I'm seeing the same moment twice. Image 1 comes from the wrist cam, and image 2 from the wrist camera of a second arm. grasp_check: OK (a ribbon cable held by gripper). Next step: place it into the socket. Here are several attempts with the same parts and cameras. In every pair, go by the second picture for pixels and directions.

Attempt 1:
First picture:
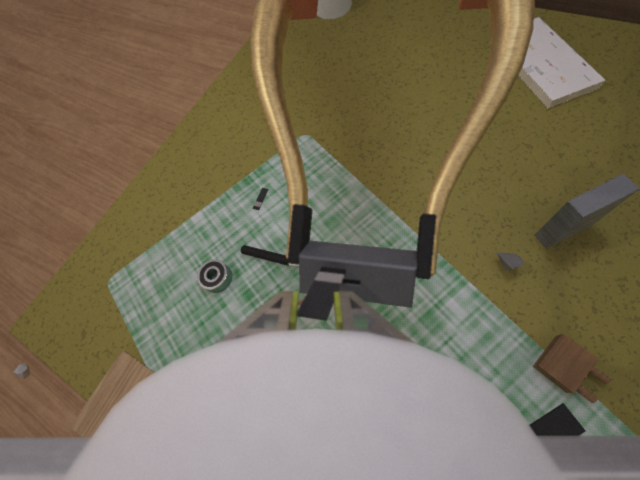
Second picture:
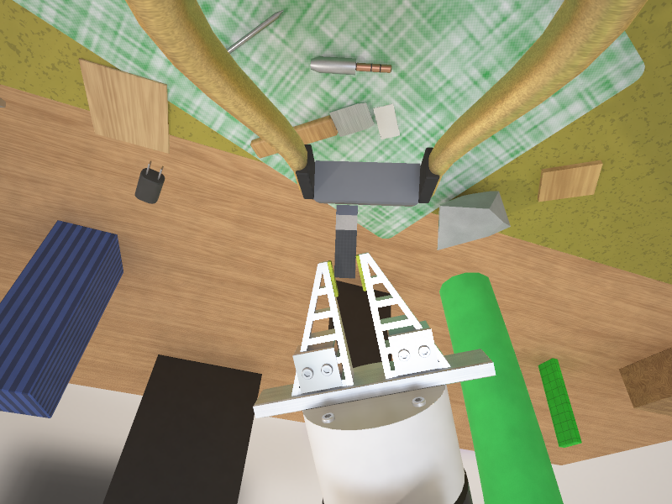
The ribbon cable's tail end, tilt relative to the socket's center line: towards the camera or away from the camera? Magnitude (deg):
Away, 1°
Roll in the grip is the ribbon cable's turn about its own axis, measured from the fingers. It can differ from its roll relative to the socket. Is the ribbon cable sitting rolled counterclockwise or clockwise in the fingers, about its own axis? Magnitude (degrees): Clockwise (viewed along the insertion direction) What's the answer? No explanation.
0°
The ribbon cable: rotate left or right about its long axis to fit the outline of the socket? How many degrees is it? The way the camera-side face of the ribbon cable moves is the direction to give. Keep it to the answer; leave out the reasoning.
0°
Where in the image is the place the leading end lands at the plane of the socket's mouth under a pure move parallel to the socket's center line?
(347, 203)
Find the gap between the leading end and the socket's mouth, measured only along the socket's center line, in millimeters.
0.8 mm

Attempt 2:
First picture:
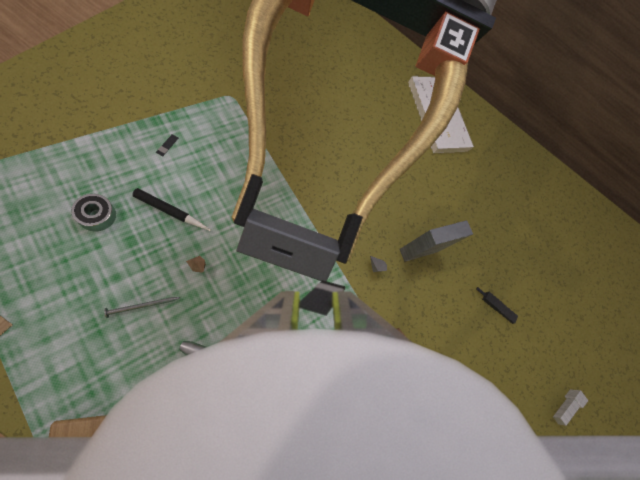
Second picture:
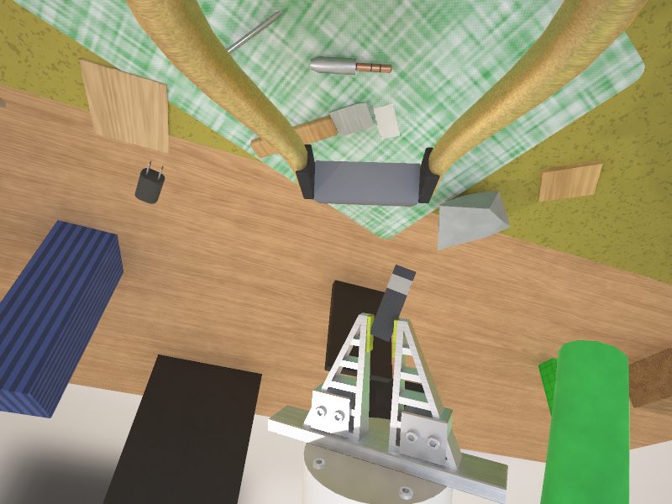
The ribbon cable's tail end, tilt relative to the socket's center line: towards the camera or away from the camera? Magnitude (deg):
Towards, 10°
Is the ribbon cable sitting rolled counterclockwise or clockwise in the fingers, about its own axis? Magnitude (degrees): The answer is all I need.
Clockwise, 12°
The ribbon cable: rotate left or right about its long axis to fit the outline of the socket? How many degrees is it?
Right, 12°
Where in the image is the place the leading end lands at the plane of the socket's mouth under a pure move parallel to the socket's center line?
(409, 205)
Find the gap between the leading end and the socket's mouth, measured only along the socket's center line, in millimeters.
25.1 mm

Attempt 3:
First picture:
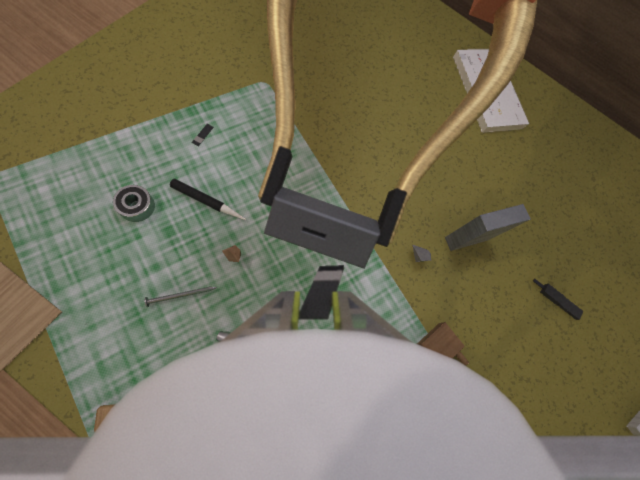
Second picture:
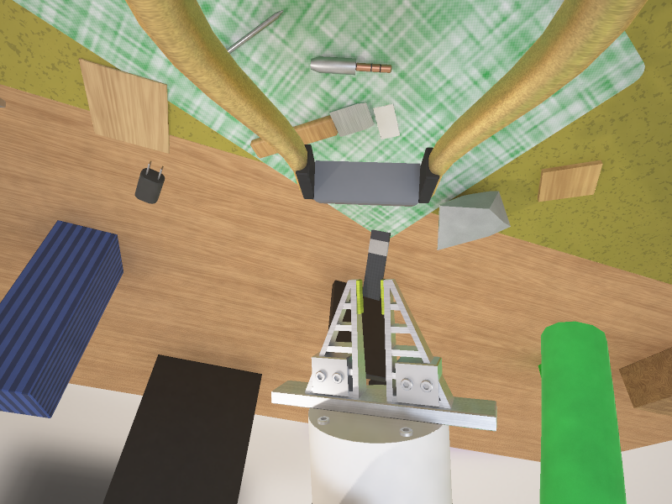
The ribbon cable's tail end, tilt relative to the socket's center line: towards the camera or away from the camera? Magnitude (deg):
Away, 4°
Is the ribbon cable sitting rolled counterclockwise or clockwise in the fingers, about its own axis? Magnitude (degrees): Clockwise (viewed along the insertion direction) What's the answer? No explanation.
Counterclockwise, 9°
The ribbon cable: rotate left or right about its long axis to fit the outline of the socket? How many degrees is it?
Right, 27°
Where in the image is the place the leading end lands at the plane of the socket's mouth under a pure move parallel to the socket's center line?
(382, 205)
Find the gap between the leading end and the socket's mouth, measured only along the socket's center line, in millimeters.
11.0 mm

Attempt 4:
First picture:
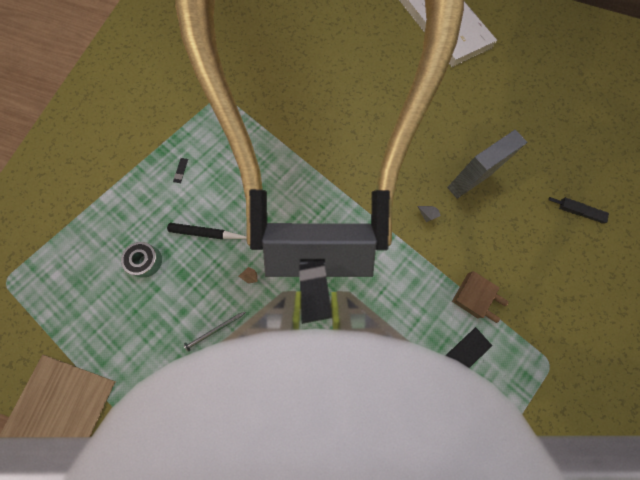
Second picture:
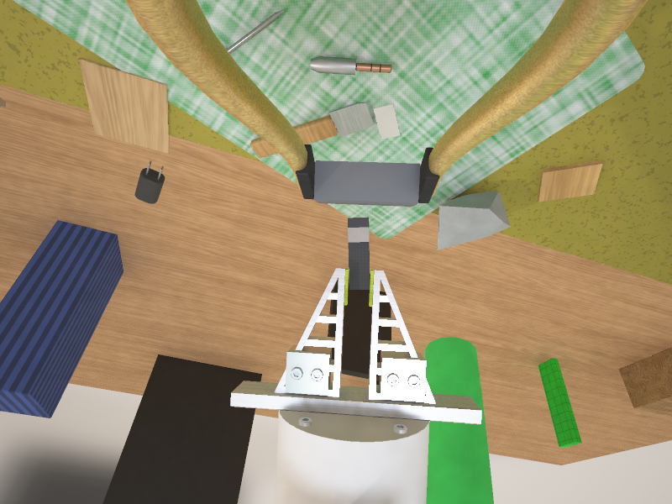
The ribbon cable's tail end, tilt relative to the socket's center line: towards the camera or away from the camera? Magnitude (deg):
Towards, 1°
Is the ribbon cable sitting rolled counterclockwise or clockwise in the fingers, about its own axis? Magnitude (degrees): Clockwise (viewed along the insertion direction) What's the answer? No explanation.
Counterclockwise, 11°
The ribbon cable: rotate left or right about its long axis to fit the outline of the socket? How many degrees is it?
Right, 11°
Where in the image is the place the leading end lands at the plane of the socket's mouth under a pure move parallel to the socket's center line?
(358, 203)
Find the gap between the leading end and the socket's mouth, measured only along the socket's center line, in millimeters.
5.6 mm
